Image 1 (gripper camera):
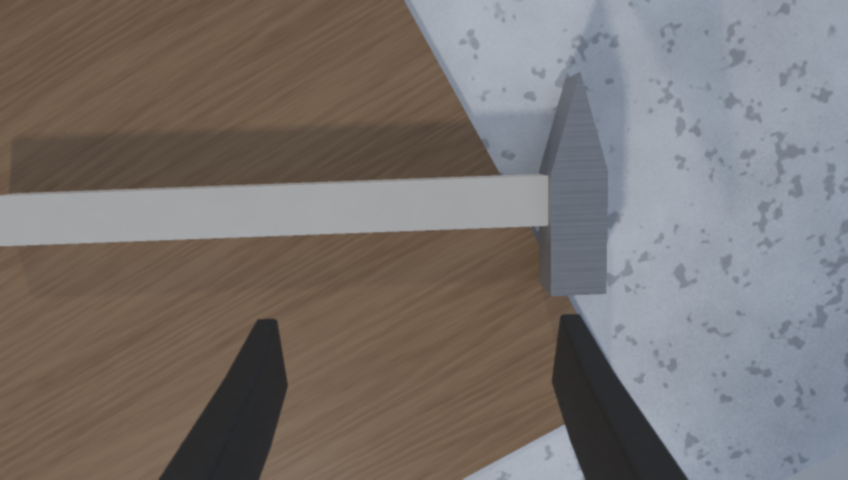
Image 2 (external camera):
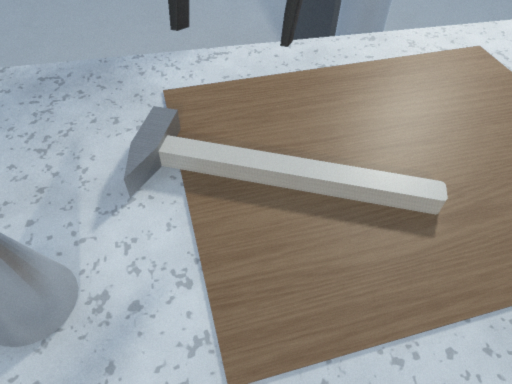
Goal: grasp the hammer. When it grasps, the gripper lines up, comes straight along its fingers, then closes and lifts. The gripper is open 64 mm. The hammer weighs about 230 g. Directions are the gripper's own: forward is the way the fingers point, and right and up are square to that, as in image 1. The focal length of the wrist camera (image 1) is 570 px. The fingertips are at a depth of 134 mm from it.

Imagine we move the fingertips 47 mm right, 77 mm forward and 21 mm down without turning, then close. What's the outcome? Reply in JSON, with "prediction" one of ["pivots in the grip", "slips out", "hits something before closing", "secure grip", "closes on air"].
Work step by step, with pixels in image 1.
Open fingertips: (458, 258) and (629, 256)
Their height above the table: 12 mm
Way in: clear.
The fingers overlap it by 12 mm from their tips.
Width at the pads: 20 mm
Once gripped, the pads press on it head-on.
Weight: about 230 g
Center of mass: (527, 206)
The pads can hold that.
Answer: {"prediction": "secure grip"}
